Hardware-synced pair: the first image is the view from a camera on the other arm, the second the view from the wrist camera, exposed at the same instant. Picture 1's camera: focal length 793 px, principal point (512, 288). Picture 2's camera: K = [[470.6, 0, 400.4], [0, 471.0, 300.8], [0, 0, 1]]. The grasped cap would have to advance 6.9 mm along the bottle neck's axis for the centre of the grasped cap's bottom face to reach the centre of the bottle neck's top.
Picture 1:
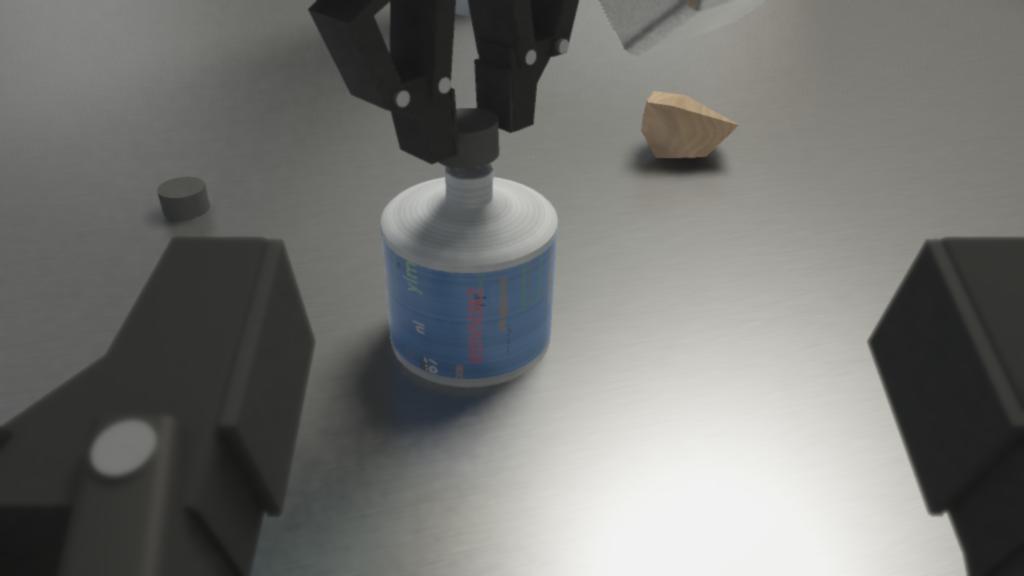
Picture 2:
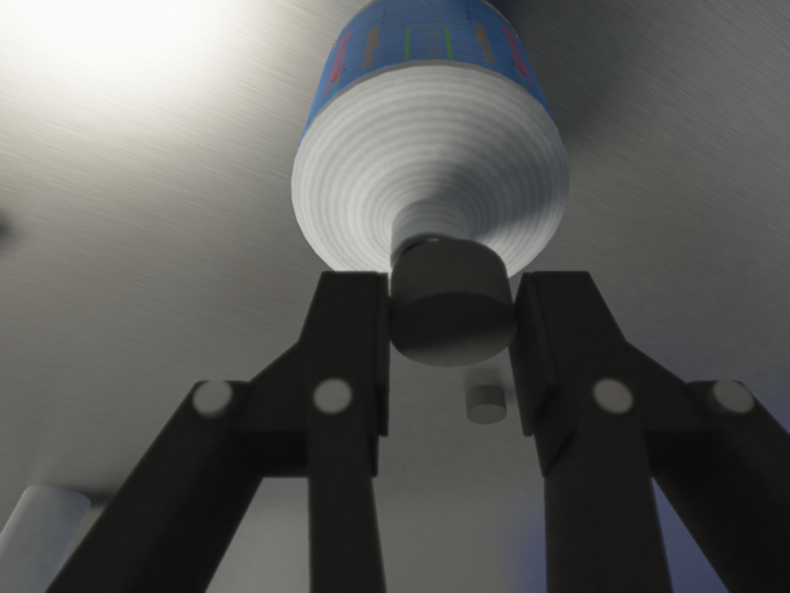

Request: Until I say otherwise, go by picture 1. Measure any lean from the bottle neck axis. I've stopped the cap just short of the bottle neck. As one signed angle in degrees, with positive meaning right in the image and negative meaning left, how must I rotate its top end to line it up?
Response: 3°

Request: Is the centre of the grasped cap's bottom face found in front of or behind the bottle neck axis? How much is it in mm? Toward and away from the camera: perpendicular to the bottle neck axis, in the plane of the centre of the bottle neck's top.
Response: In front, 4 mm
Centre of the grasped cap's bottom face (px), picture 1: (466, 155)
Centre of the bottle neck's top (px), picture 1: (469, 168)
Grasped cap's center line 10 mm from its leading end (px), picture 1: (464, 126)
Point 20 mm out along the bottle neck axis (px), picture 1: (468, 113)
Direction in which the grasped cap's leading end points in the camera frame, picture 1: [0.03, 0.83, 0.56]
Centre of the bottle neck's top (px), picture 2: (430, 264)
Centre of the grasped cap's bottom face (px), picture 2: (448, 280)
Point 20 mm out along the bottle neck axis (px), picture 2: (433, 343)
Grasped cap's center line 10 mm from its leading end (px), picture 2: (451, 322)
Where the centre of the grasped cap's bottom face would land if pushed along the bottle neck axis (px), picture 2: (446, 256)
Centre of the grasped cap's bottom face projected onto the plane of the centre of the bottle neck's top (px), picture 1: (466, 173)

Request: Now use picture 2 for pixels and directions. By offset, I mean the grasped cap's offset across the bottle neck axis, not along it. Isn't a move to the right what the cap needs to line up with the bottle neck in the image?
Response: No

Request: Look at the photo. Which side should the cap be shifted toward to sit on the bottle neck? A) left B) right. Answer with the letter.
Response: A
